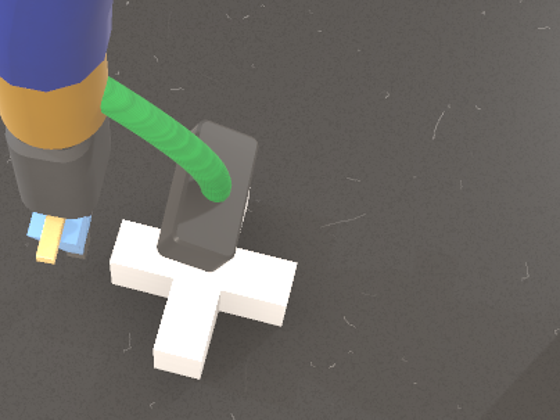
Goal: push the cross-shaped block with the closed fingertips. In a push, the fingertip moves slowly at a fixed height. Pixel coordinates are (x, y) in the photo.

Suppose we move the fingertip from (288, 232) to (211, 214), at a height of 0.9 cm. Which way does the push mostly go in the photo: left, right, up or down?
left

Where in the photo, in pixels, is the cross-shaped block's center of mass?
(202, 273)

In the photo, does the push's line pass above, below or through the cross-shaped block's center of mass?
Above it

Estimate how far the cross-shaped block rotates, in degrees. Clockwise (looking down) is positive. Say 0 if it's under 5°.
-21
